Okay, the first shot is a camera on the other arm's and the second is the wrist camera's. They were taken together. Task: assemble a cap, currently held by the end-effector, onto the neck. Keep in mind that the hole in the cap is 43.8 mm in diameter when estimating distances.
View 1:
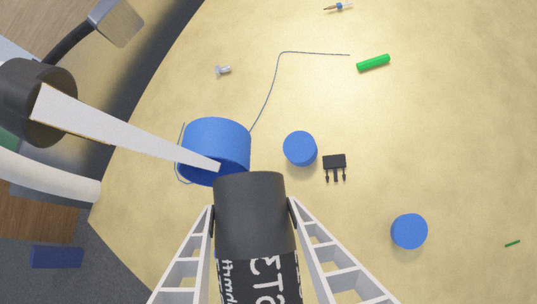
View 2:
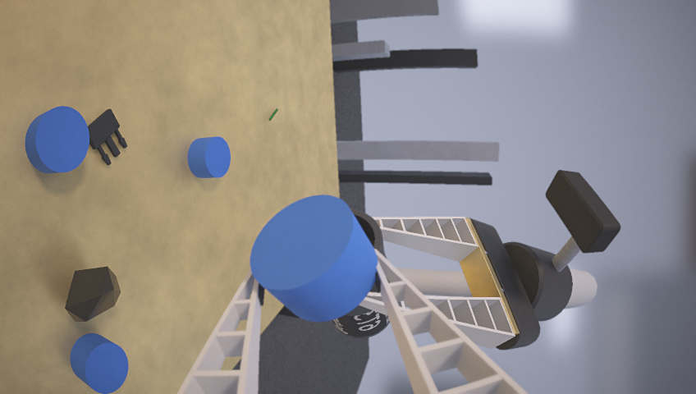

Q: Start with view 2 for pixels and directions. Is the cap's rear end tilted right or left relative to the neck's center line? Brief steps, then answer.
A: Leading end at (329, 274)
20 mm back along its center line: (307, 249)
If it were straight, that would be at (318, 251)
The difference has a component of 10.4 px left
At about 2.48 px/mm, that's 10.4 / 2.48 = 4.2 mm
Its rear end leans asin(4.2 / 20) = 12° that way, so its leading end points right
Final answer: left
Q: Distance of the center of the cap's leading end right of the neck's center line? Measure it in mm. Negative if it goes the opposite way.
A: -10.6
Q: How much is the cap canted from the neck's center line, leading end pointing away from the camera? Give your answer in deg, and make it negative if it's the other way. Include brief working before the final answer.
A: Leading end at (329, 274)
20 mm back along its center line: (307, 249)
If it were straight, that would be at (318, 251)
The difference has a component of 7.0 px farther from the camera
At about 2.03 px/mm, that's 7.0 / 2.03 = 3.4 mm
Its rear end leans asin(3.4 / 20) = 10° that way, so its leading end points closer to the camera
Final answer: -10
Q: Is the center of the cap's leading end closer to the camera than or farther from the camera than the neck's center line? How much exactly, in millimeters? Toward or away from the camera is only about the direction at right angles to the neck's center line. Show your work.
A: View 2: leading end at (329, 274), neck at (340, 240)
View 1: leading end at (212, 174), neck at (247, 178)
Let g be the gap along the axis, d the offset away from view 2's camera, and s the offset to the right in view 2
s ≈ -10.6 mm
In view 2 it looks -13.3 mm out along the axis: 0.58 g + 0.81 d + 0.05 s = -13.3
In view 1 it looks 5.0 mm out along the axis: 0.98 g - 0.03 d + 0.18 s = 5.0
Solving: g = 6.4 mm, d = -20.4 mm
Final answer: closer, 20.4 mm
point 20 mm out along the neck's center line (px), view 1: (244, 146)
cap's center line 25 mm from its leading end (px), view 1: (217, 140)
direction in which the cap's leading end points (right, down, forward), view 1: [-0.01, 0.86, -0.50]
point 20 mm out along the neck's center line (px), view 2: (332, 215)
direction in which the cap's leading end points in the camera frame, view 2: [0.40, 0.68, 0.61]
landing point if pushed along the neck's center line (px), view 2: (331, 281)
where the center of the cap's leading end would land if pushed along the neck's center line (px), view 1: (213, 184)
